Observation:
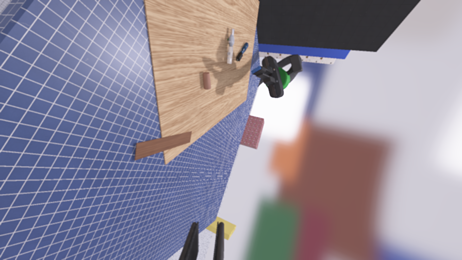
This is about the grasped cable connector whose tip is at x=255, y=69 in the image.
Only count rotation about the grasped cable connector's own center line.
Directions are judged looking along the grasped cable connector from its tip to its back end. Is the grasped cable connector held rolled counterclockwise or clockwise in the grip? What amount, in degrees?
Counterclockwise, 8°
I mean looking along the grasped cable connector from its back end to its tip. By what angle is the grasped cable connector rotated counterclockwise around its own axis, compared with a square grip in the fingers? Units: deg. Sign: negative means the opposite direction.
-8
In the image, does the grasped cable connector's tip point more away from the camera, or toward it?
Toward
